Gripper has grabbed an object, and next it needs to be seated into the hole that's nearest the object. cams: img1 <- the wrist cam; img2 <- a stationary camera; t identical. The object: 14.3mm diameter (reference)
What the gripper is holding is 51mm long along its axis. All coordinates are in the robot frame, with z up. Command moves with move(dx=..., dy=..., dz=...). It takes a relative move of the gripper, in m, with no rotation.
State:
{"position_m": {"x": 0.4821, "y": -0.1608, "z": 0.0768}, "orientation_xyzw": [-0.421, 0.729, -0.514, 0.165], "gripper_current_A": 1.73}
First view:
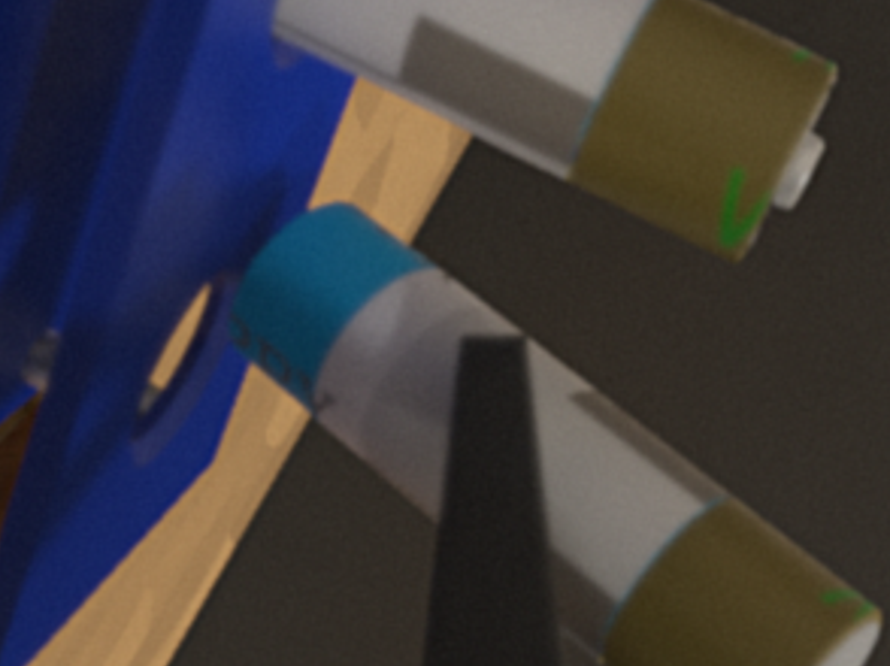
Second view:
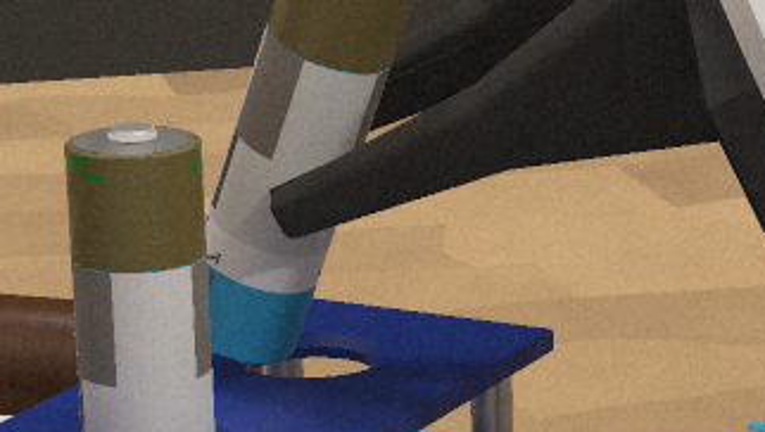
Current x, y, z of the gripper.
{"x": 0.4821, "y": -0.1608, "z": 0.0768}

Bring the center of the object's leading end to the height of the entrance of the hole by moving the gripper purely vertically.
move(dx=0.0000, dy=0.0000, dz=-0.0041)

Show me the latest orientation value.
[-0.421, 0.729, -0.514, 0.165]

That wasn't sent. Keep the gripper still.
move(dx=0.0000, dy=0.0000, dz=0.0000)
